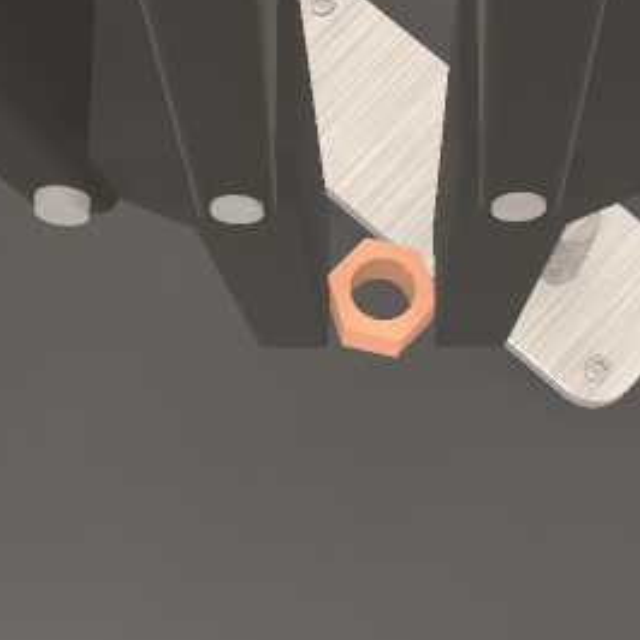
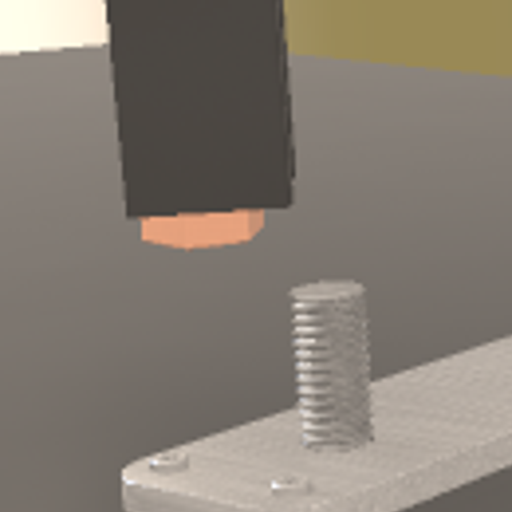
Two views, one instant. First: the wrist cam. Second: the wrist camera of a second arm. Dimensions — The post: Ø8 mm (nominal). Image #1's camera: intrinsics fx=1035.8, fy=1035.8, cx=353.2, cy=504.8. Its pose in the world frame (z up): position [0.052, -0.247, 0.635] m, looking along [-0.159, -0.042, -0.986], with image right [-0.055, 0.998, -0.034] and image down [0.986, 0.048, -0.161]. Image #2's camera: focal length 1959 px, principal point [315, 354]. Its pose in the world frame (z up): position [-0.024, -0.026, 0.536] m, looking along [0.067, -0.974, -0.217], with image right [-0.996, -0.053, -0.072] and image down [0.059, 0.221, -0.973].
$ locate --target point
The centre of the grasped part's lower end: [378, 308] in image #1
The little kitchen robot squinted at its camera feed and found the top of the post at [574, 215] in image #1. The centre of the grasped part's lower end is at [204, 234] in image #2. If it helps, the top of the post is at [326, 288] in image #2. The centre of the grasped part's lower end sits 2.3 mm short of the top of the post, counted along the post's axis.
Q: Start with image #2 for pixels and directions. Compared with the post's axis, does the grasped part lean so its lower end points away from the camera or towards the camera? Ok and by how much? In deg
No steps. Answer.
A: away, 5°
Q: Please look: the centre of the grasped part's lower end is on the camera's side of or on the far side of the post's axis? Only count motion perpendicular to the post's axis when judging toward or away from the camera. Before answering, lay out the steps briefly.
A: Image #2: lower end at [204, 234], post at [326, 288]
Image #1: lower end at [378, 308], post at [574, 215]
Let g be the gap along the axis, d the offset away from image #2's camera, and s the offset to the right in image #2
s ≈ -13.0 mm
In image #2 it looks 7.3 mm out along the axis: 0.98 g + 0.18 d + 0.01 s = 7.3
In image #1 it looks -19.9 mm across the axis (right is positive): -0.91 d - 0.42 s = -19.9
Solving: g = 2.5 mm, d = 27.9 mm
Answer: far side
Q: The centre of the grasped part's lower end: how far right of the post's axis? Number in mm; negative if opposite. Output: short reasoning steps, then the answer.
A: Lower end at [204, 234], post at [326, 288]
Gap along the axis ≈ 2.3 mm
Pushed straight on, it lands at [205, 253]
Its miss has a component of 117.4 px left
Scale that way ≈ 9.06 px/mm
Offset = 117.4 / 9.06 = 13.0 mm
Answer: -13.0
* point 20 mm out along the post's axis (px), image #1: [603, 143]
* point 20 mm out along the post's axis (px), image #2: [312, 94]
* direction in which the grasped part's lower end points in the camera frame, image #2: [0.05, 0.95, 0.30]
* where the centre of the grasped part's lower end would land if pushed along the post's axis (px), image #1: [379, 314]
